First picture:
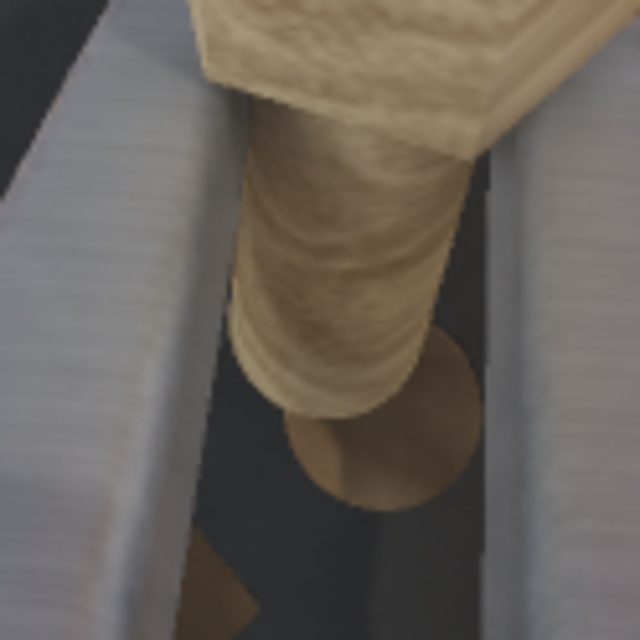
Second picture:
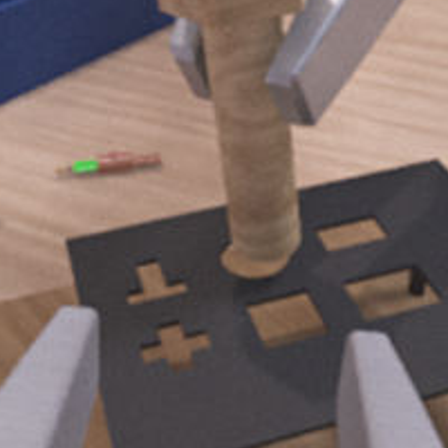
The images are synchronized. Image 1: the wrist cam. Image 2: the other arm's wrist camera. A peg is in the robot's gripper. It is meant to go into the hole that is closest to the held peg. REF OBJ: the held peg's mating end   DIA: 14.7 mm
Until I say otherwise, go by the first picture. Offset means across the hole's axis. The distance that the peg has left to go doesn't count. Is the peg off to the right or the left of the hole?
It's off to the left.
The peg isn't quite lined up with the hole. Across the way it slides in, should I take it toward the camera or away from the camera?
toward
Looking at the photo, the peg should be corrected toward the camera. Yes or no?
Yes
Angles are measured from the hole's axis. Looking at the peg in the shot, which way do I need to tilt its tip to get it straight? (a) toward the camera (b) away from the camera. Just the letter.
b
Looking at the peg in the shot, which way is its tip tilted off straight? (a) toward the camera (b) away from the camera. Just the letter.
a
